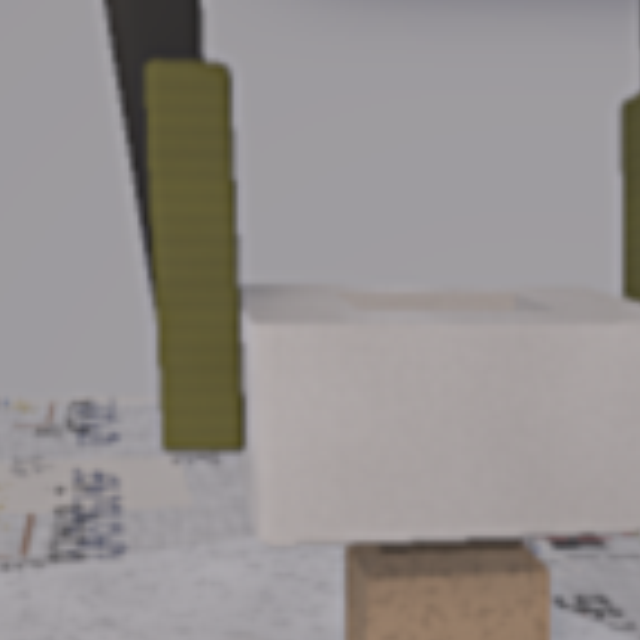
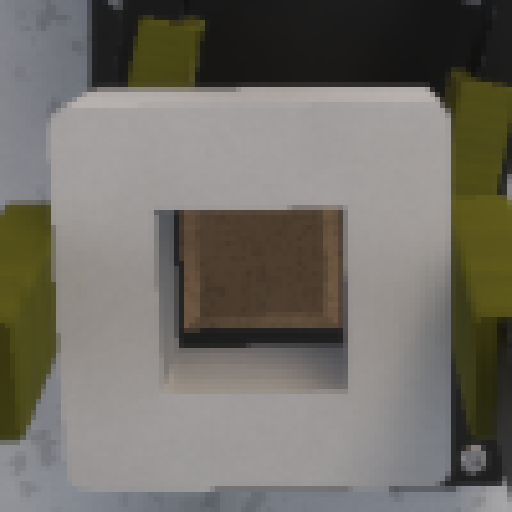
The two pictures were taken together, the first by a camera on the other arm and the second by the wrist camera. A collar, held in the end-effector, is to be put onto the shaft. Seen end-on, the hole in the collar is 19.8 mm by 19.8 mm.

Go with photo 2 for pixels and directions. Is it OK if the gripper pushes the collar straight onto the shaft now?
Yes. It's lined up and straight, so slide it straight on.
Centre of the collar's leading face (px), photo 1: (442, 492)
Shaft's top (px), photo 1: (443, 533)
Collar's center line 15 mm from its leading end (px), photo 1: (443, 349)
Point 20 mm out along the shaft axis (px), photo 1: (444, 344)
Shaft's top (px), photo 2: (260, 254)
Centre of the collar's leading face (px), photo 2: (259, 264)
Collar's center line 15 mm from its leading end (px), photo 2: (254, 292)
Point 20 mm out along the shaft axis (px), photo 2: (253, 290)
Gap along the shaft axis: 4.4 mm
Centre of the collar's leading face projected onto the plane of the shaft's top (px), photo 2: (261, 257)
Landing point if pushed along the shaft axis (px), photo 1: (442, 532)

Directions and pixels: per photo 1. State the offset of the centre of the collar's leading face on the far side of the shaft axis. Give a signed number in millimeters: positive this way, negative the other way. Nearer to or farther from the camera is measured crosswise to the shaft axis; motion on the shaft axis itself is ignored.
0.3
